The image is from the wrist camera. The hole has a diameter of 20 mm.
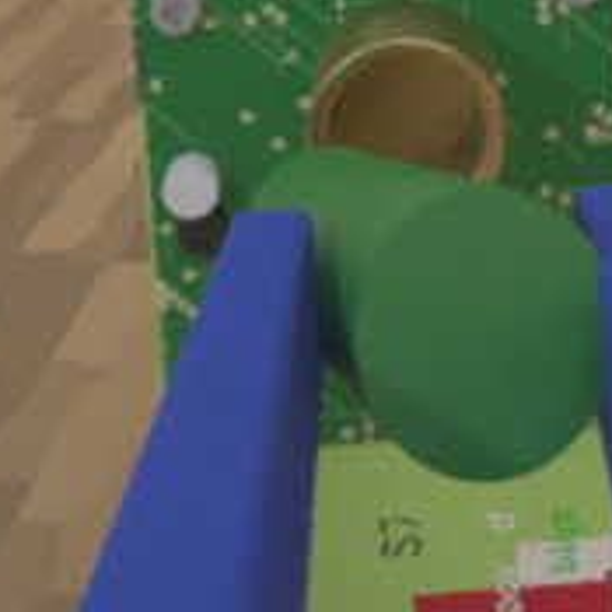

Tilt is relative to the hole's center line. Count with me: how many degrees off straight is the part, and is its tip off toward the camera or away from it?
21 degrees, away from the camera.
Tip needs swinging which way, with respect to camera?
Toward the camera.
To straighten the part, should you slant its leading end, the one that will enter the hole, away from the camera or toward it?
toward
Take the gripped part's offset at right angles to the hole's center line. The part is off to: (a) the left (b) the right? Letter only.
a
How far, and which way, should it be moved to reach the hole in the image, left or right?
9.0 mm right
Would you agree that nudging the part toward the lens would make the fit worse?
No
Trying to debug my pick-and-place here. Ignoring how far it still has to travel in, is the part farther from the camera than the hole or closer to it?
Farther
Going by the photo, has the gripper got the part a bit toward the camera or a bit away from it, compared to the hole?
A bit away from the camera, 7.4 mm.
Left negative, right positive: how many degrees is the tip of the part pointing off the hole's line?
-10°
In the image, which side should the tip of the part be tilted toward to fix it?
Right
